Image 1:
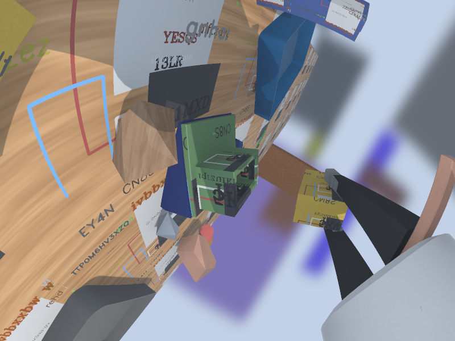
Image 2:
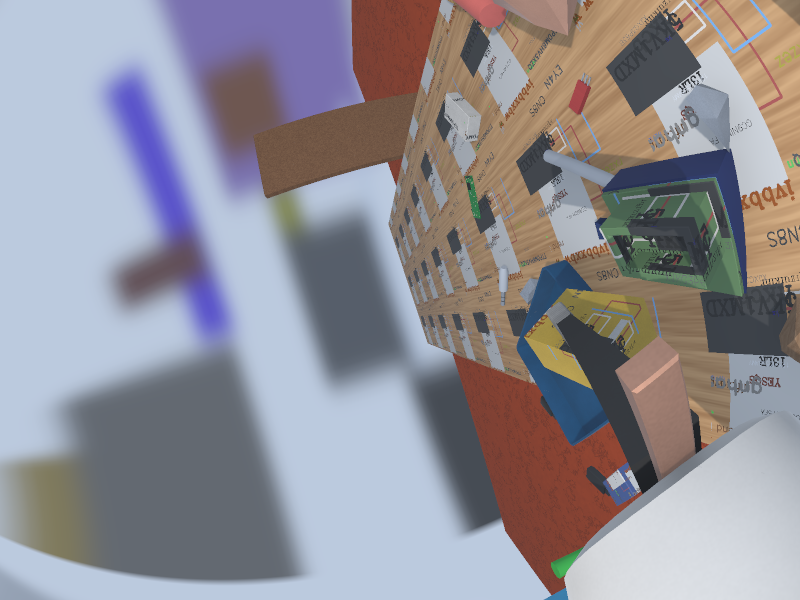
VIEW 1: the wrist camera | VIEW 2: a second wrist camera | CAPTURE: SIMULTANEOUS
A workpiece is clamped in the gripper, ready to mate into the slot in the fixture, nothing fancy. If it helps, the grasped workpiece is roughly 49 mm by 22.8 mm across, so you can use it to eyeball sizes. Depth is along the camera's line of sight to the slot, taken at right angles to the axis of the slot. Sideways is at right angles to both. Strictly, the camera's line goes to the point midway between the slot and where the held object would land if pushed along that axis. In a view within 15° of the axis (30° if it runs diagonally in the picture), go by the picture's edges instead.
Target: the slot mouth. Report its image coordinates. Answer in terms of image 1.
[248, 179]
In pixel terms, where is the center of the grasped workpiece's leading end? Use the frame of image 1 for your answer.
[300, 192]
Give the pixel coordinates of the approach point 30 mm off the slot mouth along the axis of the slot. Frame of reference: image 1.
[283, 184]
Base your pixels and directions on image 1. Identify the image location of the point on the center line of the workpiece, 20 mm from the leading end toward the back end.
[324, 197]
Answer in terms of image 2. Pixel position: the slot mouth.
[651, 256]
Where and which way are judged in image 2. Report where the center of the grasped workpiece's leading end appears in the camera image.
[610, 310]
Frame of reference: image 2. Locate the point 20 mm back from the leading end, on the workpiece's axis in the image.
[586, 341]
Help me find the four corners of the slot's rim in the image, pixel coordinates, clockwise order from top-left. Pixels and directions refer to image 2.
[610, 237], [681, 238], [693, 278], [626, 269]
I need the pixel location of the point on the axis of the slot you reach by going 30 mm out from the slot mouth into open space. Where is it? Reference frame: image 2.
[623, 293]
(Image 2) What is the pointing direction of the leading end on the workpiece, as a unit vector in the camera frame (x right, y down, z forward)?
[0.74, -0.67, 0.11]
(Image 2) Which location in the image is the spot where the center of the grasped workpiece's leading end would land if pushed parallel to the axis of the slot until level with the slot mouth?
[653, 251]
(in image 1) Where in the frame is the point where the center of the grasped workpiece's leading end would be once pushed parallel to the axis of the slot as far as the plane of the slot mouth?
[247, 184]
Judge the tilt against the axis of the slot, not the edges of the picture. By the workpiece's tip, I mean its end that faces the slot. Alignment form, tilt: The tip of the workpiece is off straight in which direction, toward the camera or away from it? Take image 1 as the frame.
The tip is off straight by 3.4° away from the camera.
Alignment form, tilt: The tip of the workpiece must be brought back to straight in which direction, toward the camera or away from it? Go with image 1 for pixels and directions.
The tip must be brought back 3.4° toward the camera.
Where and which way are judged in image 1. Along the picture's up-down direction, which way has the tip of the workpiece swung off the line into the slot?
Upward
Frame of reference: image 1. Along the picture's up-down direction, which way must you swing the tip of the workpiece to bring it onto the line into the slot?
Downward
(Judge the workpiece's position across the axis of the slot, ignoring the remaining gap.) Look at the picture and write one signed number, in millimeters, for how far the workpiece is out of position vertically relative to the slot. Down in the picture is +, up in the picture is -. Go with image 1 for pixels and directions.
+4.5 mm
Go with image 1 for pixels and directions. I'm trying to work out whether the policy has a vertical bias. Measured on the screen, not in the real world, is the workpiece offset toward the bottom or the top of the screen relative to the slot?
Bottom
